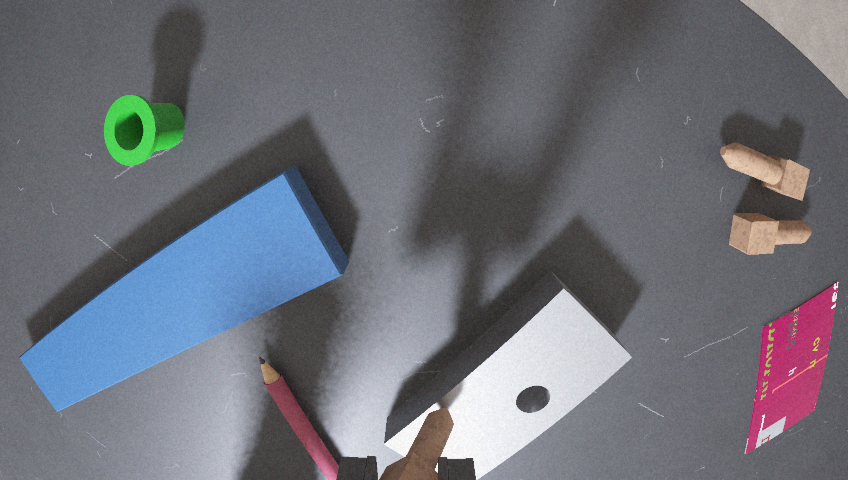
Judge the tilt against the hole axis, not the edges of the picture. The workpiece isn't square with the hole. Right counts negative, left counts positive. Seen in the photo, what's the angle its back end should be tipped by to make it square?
-18°
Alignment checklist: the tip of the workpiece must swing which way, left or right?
left
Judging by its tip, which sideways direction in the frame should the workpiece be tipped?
Left
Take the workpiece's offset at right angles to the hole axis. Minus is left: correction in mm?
28.1 mm
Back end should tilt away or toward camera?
away
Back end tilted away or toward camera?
toward
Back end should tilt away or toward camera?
away
